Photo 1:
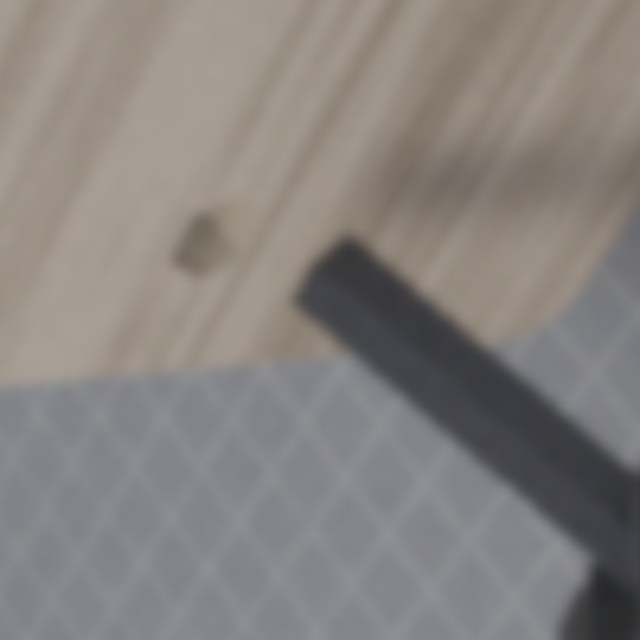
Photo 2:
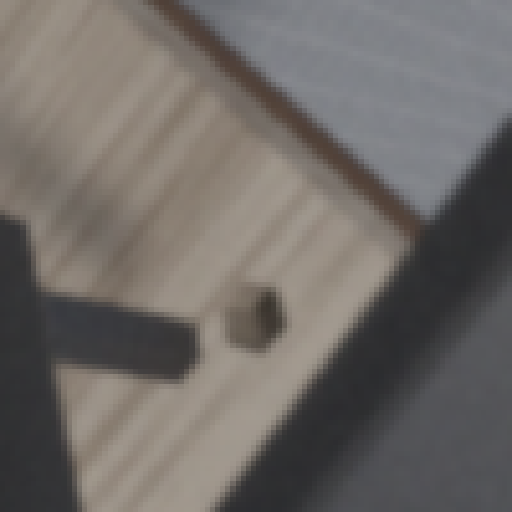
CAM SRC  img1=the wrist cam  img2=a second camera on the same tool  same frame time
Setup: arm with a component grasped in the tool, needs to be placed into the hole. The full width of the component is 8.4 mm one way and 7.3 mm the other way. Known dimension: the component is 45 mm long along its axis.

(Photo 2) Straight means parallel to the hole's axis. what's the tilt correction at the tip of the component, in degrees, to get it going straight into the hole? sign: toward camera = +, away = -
-12°
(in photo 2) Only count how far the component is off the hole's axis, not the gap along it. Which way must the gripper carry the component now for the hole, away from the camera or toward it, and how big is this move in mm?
Toward the camera, 4.8 mm.
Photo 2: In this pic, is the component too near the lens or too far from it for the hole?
Too far
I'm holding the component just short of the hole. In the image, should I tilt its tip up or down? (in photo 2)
Up
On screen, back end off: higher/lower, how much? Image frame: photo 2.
Higher, 12°
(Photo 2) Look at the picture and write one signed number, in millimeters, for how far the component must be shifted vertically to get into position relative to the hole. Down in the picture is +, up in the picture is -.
-2.7 mm
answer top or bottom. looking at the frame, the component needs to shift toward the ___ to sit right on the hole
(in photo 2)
top
